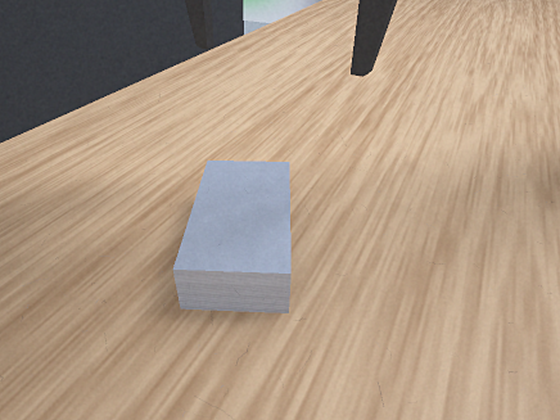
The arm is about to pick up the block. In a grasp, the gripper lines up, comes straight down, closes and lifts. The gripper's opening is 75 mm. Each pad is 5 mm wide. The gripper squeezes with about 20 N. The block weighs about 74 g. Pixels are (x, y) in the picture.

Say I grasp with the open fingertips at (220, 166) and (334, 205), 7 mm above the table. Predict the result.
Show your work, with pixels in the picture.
Way in: clear.
The fingers overlap it by 16 mm from their tips.
They meet a corner or a slope.
That's too steep for friction to hold.
Answer: It slips out as the fingers close.
